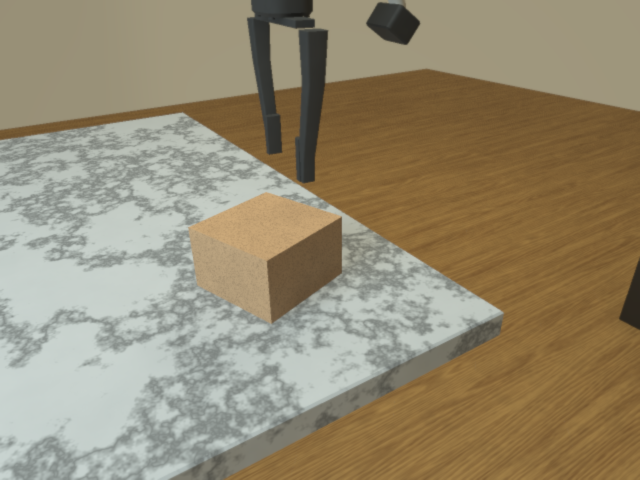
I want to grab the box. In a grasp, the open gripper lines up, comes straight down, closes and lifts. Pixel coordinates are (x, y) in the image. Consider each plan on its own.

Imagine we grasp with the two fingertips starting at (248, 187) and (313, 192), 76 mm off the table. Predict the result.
The fingers miss it, and close on air.

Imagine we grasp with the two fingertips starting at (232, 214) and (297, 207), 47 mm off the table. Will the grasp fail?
Yes.
